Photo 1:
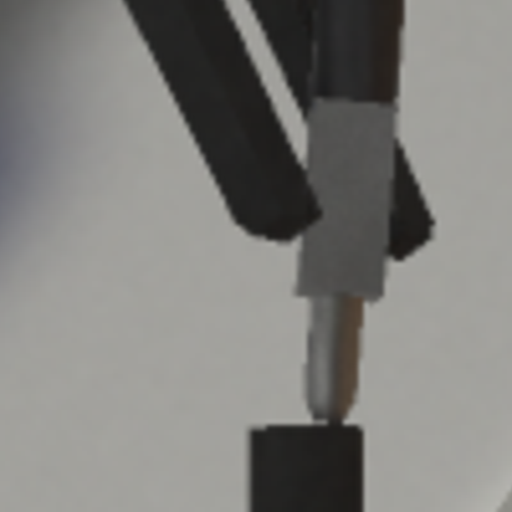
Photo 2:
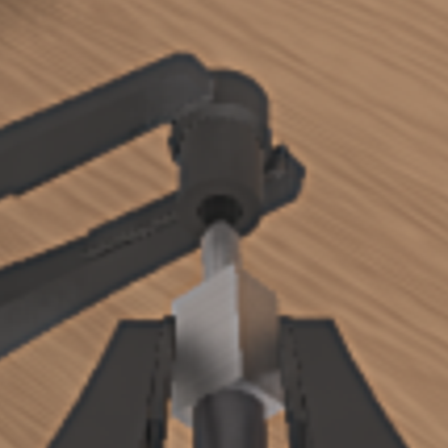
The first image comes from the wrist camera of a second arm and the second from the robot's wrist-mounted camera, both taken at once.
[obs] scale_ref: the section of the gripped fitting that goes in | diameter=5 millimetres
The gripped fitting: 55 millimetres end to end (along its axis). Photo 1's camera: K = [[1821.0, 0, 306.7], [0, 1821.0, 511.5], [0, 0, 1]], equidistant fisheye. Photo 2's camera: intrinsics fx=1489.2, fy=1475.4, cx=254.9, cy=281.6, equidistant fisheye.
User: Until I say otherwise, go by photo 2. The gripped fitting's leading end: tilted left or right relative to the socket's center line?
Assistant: Left

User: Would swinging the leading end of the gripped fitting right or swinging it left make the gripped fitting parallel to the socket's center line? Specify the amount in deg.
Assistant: Right, 2°

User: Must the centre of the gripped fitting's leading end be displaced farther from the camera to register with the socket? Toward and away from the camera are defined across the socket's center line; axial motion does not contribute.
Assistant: No

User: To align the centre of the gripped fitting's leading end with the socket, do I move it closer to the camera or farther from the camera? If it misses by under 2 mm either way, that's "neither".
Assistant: Closer

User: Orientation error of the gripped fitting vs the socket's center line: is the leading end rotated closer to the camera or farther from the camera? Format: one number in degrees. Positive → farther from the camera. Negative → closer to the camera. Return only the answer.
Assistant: -5

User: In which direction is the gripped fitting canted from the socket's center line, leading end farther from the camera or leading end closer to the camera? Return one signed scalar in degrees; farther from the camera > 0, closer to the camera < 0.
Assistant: -5
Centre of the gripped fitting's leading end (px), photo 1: (327, 423)
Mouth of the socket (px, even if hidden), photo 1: (305, 427)
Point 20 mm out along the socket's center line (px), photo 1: (302, 218)
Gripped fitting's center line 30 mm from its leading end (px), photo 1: (352, 108)
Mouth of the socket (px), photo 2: (219, 211)
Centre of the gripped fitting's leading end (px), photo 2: (220, 229)
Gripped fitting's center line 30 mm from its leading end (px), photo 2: (229, 414)
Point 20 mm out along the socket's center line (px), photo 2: (219, 319)
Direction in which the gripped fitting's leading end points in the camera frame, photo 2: [-0.05, -0.73, 0.68]
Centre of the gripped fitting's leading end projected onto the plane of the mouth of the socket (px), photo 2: (220, 227)
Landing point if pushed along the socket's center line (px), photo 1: (327, 426)
